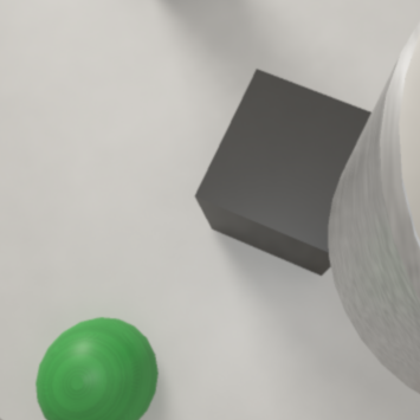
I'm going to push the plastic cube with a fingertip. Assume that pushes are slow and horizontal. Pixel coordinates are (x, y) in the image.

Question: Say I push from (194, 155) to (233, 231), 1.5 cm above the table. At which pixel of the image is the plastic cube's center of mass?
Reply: (291, 181)

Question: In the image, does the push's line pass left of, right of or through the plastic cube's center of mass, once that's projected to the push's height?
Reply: Left of it

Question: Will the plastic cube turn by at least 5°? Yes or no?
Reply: Yes
